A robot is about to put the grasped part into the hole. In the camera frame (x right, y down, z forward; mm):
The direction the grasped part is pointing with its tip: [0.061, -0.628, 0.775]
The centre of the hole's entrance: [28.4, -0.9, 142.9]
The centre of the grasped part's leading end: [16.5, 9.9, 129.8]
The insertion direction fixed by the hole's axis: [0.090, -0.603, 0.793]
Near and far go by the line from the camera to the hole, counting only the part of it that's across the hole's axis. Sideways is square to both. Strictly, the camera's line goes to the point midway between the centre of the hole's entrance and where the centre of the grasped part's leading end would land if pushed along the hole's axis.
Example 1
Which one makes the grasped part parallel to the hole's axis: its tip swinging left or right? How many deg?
1° right
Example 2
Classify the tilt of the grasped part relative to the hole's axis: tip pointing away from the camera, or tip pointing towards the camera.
Towards
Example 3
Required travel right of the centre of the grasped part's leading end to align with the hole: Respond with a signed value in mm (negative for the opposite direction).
+10.3
